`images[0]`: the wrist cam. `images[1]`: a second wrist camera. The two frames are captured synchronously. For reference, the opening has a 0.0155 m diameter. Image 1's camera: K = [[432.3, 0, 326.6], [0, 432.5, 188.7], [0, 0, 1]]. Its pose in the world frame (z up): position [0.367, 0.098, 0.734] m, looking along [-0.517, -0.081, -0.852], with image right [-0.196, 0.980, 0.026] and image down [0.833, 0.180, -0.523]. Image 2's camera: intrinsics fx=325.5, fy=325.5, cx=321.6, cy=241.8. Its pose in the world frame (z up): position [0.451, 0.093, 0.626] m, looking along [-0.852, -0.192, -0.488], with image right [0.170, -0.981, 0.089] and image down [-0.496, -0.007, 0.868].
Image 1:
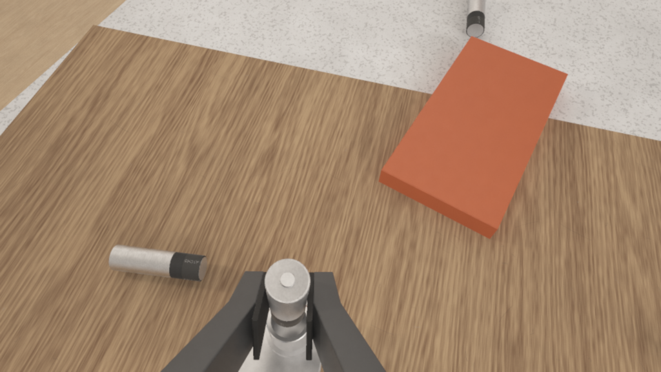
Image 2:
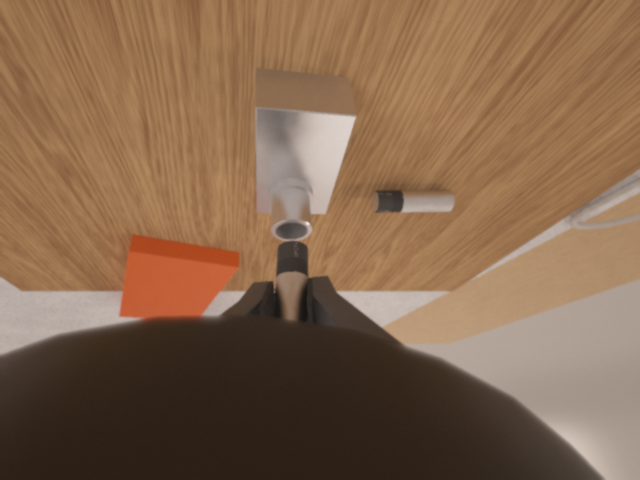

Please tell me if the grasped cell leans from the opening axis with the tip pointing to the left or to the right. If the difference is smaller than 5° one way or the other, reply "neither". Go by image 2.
neither
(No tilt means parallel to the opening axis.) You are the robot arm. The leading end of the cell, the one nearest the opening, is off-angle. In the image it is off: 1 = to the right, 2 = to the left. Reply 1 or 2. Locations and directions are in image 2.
1
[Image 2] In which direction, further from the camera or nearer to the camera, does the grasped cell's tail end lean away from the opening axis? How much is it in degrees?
5.5° nearer
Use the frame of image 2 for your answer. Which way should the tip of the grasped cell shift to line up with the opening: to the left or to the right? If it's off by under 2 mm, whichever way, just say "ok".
ok
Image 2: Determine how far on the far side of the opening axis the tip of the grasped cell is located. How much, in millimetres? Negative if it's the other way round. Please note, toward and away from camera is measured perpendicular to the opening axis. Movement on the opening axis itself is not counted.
2
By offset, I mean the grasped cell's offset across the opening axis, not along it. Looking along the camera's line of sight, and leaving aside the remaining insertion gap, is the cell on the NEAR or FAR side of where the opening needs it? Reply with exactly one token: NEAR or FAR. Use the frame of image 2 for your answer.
FAR
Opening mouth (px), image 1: (288, 319)
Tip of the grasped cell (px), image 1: (287, 309)
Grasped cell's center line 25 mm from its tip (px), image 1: (287, 297)
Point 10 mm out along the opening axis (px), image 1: (287, 312)
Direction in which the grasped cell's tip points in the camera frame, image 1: [-0.08, 0.43, 0.90]
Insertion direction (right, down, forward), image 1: [-0.03, 0.52, 0.85]
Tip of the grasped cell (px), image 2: (293, 248)
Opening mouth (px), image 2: (291, 231)
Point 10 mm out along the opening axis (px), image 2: (292, 250)
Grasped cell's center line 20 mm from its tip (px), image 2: (292, 287)
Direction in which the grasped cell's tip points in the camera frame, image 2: [-0.03, -0.82, 0.57]
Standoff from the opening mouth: 8 mm
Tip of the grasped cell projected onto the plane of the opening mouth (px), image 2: (292, 233)
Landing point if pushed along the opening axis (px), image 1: (288, 315)
